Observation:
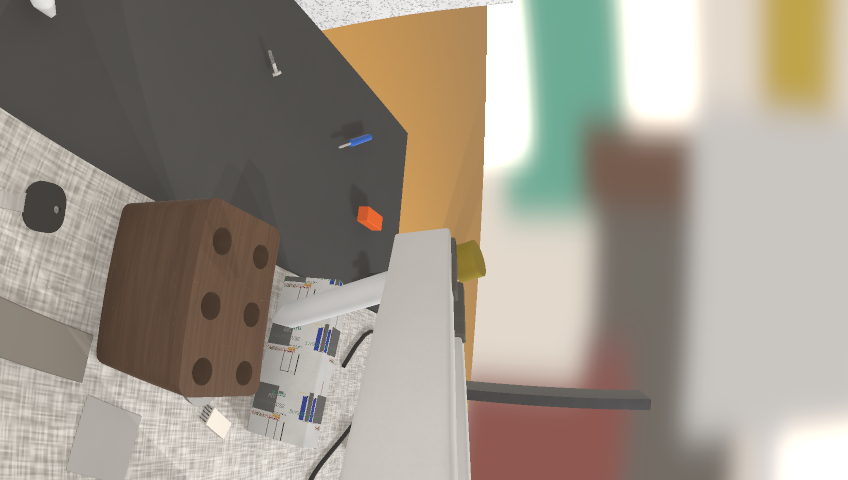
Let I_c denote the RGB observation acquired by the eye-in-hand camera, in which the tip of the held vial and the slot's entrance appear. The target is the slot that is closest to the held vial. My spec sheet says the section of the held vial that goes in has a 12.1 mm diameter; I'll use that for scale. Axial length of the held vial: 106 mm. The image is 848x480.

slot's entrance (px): [251, 314]
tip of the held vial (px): [274, 320]
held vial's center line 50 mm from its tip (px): [356, 295]
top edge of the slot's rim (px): [253, 302]
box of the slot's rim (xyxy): [243, 301, 259, 327]
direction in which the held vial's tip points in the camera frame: [-0.88, 0.30, 0.35]
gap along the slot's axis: 12 mm
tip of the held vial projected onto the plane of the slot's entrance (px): [255, 317]
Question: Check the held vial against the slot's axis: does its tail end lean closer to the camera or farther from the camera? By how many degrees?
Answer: closer, 9°
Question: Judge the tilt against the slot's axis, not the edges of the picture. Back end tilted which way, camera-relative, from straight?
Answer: Toward the camera.
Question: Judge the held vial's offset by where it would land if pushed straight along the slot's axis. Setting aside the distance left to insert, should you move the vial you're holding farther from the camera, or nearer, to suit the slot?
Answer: Nearer
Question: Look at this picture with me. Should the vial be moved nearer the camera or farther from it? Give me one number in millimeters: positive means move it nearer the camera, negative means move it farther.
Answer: +3 mm
